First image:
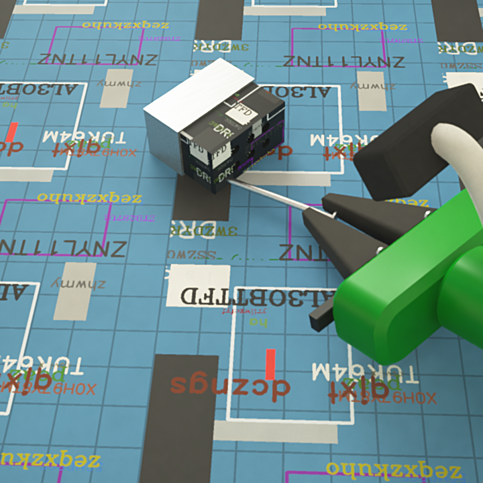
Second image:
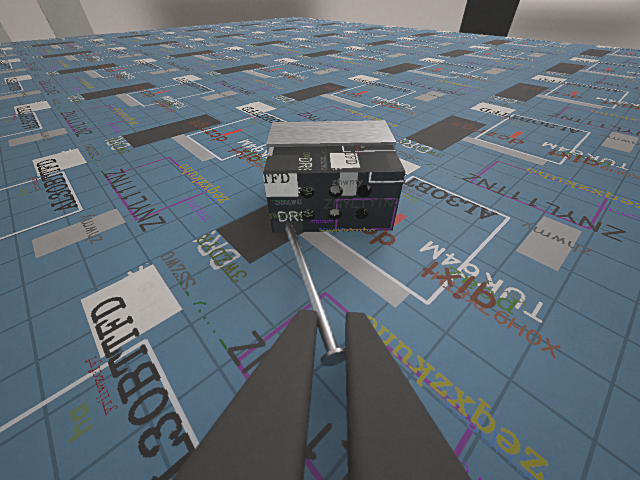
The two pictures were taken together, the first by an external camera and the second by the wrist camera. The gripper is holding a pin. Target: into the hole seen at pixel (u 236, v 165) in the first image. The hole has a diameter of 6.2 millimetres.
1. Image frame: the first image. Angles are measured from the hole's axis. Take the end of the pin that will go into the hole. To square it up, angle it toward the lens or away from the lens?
Away from the lens

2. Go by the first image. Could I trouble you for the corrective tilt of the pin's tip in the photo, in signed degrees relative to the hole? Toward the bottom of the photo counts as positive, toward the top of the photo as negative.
-13.1°

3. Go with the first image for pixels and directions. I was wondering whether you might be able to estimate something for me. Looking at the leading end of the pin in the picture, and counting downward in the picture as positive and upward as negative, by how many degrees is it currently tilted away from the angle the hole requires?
+13.1°

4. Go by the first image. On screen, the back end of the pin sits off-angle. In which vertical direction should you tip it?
Down

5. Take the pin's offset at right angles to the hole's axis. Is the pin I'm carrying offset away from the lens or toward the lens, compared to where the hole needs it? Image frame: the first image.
It's offset toward the lens.

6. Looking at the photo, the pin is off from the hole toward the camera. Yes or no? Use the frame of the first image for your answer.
Yes

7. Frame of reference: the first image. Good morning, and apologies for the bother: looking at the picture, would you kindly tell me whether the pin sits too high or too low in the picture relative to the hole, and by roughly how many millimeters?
Too low, by 9.7 mm

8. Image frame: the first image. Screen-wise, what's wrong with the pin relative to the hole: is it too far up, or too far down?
It's too far down on the screen.
